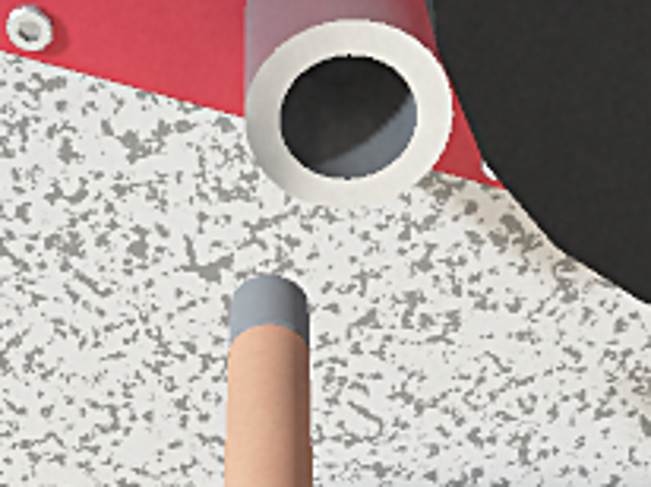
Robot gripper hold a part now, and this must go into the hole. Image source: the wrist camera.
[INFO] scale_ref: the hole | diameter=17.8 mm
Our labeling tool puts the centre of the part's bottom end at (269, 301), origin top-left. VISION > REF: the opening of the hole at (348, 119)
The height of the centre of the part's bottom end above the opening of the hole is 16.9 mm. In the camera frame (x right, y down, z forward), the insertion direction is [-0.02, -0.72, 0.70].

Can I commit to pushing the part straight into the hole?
No. Shift the part 11.4 mm to the right and 15.4 mm toward the viewer. Then push it straight in.
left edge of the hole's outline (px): (279, 123)
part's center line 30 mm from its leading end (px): (268, 465)
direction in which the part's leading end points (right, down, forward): [0.00, -0.73, 0.69]
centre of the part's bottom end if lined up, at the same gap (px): (355, 192)
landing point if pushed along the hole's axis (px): (268, 226)
